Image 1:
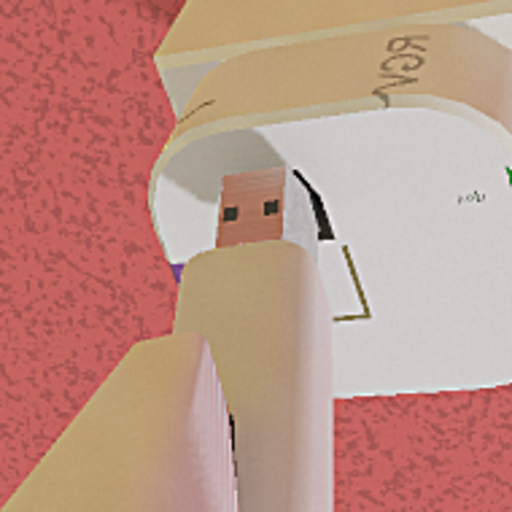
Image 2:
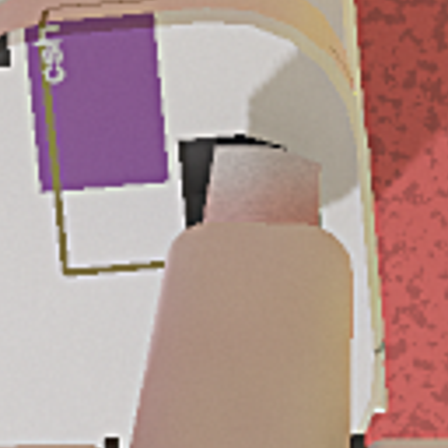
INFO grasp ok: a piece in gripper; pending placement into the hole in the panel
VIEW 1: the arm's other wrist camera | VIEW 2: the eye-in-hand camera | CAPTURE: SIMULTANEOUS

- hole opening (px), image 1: [279, 209]
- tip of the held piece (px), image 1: [264, 201]
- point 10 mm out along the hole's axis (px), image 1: [252, 280]
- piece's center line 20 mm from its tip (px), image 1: [252, 369]
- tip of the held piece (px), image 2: [269, 197]
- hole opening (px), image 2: [236, 192]
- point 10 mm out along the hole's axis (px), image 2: [237, 246]
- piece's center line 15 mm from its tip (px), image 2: [256, 323]
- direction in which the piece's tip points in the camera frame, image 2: [0.07, -0.29, 0.95]
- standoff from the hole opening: 2.0 mm
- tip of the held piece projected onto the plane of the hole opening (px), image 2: [268, 187]
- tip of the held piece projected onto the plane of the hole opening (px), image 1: [270, 188]
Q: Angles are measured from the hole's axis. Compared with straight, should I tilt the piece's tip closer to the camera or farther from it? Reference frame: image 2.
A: Farther from the camera.
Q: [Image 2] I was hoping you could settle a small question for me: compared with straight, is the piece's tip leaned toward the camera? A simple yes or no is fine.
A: Yes
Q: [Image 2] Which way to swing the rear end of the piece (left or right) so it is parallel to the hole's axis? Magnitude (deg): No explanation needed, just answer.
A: 5 degrees right
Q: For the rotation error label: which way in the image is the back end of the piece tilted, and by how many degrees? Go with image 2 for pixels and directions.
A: Left, 5°
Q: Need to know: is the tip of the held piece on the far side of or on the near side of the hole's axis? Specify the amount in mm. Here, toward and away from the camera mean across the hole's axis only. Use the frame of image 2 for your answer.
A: 0.3 mm to the near side
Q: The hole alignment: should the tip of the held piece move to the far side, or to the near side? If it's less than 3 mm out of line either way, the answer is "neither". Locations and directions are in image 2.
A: neither
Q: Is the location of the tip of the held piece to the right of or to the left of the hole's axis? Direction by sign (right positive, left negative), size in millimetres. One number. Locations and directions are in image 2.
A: +2.2
